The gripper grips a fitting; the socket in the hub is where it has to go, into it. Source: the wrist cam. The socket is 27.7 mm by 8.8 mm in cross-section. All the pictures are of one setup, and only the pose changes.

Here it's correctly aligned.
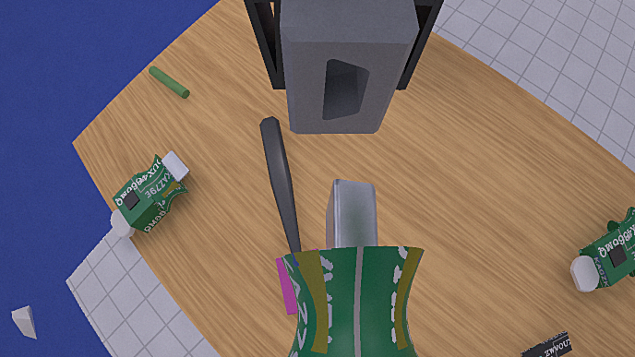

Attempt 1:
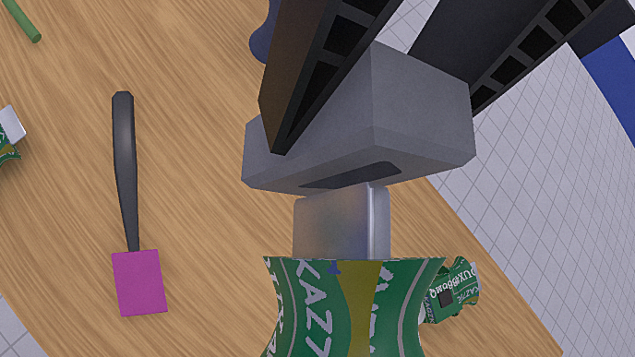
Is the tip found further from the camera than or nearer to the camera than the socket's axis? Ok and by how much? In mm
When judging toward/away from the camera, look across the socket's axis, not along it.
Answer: Nearer, 1.4 mm
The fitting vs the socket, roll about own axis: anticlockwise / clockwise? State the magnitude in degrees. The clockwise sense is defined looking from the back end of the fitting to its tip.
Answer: Anticlockwise, 3°
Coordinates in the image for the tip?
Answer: (342, 193)
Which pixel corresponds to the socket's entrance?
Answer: (351, 178)

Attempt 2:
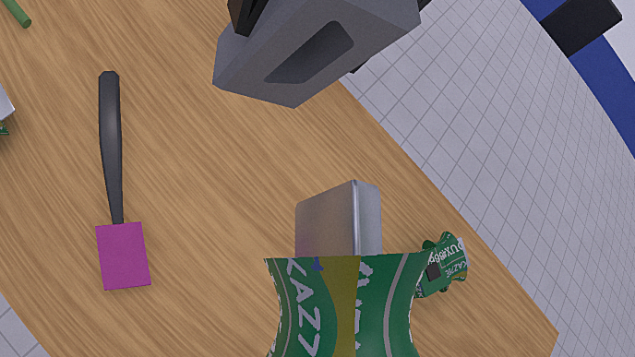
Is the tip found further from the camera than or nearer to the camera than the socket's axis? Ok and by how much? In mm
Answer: Further, 3.8 mm
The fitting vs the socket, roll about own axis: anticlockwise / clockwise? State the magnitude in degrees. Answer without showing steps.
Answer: Anticlockwise, 11°
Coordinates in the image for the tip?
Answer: (337, 194)
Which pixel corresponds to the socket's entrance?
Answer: (310, 60)

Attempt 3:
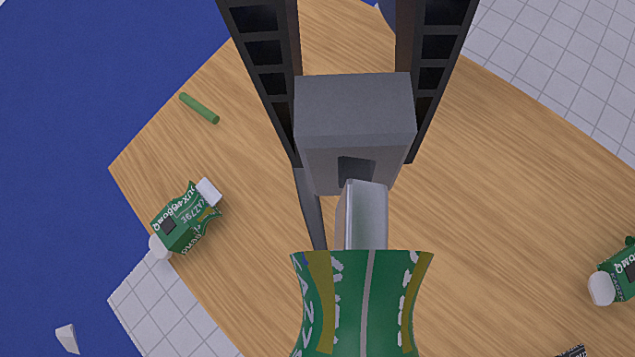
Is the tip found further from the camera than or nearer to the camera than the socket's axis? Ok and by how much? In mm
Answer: Nearer, 17.9 mm
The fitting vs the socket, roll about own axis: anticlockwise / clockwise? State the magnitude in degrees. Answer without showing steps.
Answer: Clockwise, 5°
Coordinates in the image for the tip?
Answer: (359, 195)
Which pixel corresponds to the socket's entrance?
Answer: (355, 173)

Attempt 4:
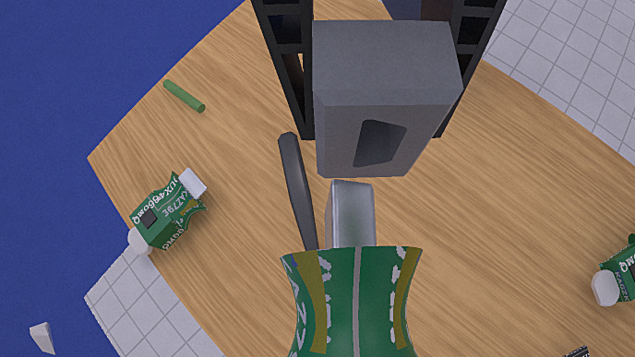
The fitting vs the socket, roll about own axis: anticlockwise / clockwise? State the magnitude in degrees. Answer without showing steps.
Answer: Clockwise, 2°
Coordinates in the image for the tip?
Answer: (346, 196)
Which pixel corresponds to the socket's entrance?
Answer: (377, 146)

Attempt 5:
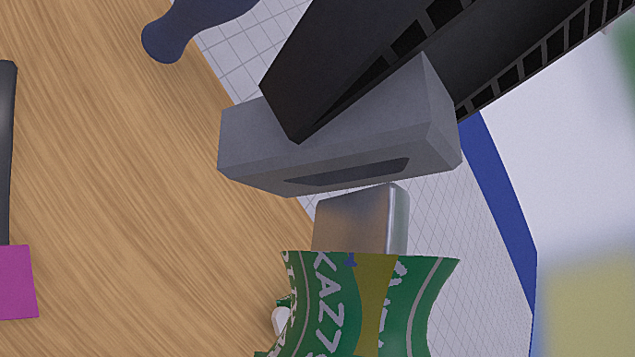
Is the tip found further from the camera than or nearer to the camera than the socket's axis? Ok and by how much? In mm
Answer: Nearer, 1.1 mm
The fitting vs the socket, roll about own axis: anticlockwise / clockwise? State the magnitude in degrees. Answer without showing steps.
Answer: Anticlockwise, 30°
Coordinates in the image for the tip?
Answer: (364, 196)
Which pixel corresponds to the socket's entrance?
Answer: (349, 175)

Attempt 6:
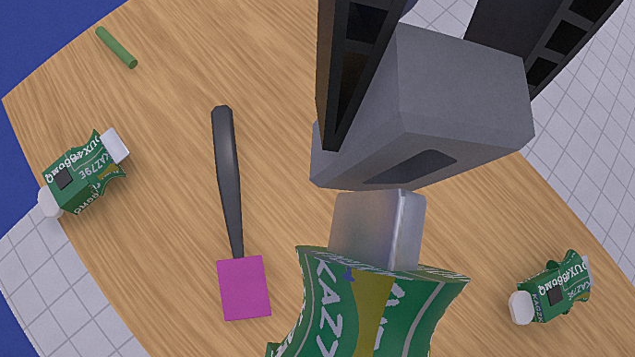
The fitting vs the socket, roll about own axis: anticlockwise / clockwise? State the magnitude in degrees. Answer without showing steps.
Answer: Clockwise, 4°
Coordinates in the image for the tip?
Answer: (382, 194)
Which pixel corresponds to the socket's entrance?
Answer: (409, 171)

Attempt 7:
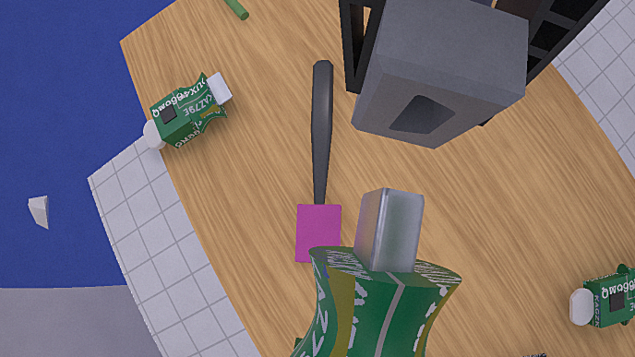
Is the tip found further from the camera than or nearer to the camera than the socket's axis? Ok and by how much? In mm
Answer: Nearer, 5.5 mm
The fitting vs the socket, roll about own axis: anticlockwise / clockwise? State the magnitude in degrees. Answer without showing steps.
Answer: 0°
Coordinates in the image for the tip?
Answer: (391, 194)
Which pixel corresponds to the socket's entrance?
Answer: (420, 119)
